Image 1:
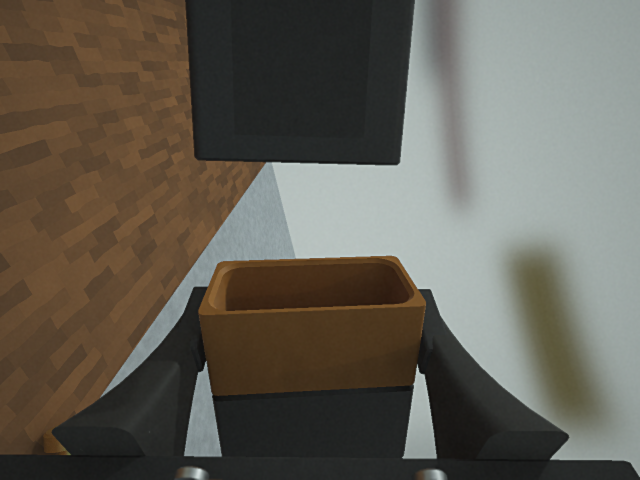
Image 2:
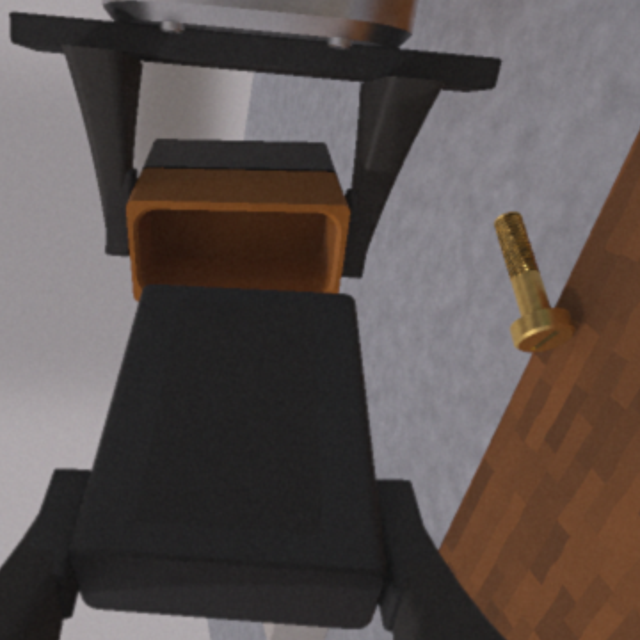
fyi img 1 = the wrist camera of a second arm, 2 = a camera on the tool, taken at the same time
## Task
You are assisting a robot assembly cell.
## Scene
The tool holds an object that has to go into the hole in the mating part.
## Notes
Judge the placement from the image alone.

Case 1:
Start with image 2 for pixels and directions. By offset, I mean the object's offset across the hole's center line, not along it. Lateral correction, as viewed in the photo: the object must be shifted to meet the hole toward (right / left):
Left
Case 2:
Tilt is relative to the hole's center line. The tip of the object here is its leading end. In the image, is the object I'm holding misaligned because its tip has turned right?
Yes
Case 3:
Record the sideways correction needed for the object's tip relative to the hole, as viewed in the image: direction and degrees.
Left, 3°
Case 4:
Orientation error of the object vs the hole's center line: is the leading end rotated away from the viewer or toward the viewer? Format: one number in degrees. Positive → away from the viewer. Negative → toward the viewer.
-8
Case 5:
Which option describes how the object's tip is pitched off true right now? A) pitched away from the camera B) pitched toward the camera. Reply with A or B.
B
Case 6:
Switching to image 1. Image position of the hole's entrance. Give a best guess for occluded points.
(311, 280)
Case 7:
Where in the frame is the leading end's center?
(298, 161)
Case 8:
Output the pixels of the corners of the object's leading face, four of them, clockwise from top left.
(195, 160), (211, 157), (380, 162), (399, 165)
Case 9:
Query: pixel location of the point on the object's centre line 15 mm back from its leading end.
(299, 87)
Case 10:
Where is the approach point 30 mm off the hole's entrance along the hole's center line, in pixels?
(310, 160)
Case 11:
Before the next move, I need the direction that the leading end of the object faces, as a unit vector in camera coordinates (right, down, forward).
[-0.03, 0.96, 0.26]
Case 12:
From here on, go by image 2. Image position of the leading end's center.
(246, 321)
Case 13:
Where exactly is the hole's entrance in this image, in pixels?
(236, 256)
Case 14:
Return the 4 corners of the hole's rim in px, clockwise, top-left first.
(135, 210), (339, 214), (328, 299), (141, 294)
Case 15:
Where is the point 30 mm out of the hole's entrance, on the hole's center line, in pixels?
(234, 320)
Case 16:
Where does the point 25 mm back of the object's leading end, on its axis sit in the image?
(239, 412)
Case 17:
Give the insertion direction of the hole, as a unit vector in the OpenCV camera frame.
[0.04, -0.60, 0.80]
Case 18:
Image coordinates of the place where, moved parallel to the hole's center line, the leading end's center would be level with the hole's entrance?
(246, 257)
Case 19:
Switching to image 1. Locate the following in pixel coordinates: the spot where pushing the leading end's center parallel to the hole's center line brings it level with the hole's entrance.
(301, 281)
